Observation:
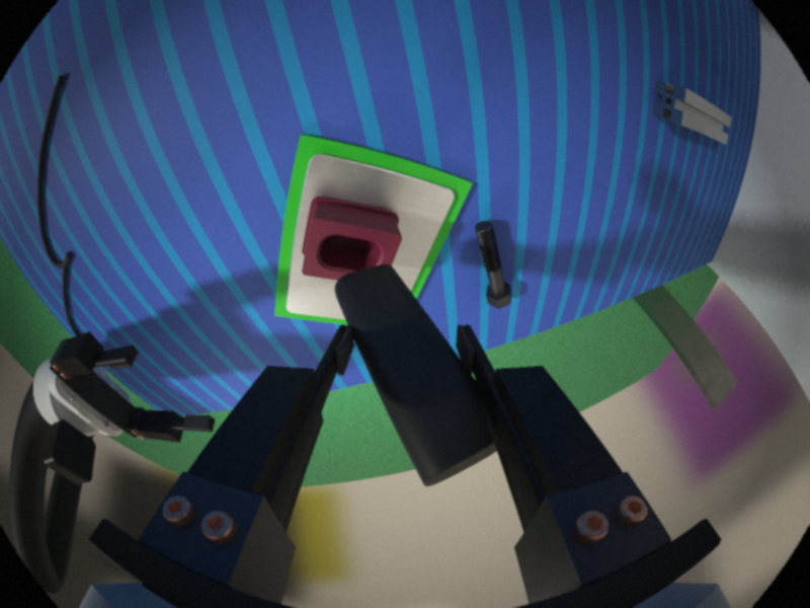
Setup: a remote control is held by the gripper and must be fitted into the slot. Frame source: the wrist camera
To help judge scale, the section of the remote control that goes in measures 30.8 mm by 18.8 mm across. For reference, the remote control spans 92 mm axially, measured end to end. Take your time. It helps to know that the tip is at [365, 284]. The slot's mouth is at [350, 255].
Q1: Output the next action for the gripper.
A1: Tilt the remote control's back end 14° to the left, pivoting on its tip. Twist it 21° clockwise, as seen from its back end. Move the remote control 6.2 mm to the left and 5.8 mm nearer to the camera. Then slide it straight in.
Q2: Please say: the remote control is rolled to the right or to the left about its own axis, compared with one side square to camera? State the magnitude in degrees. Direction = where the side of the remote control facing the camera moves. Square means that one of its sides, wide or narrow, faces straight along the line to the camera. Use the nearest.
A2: Right, 17°
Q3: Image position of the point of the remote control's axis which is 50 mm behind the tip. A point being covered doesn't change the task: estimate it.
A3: [411, 363]
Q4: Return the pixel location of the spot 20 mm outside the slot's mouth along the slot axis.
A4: [352, 279]
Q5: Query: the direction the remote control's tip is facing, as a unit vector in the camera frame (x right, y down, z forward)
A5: [-0.42, -0.62, 0.67]
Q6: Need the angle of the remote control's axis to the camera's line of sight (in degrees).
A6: 41°
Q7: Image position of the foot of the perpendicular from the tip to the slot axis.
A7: [351, 276]
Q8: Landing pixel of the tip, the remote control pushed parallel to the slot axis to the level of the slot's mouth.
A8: [363, 263]
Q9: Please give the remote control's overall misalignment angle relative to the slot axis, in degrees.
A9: 14°
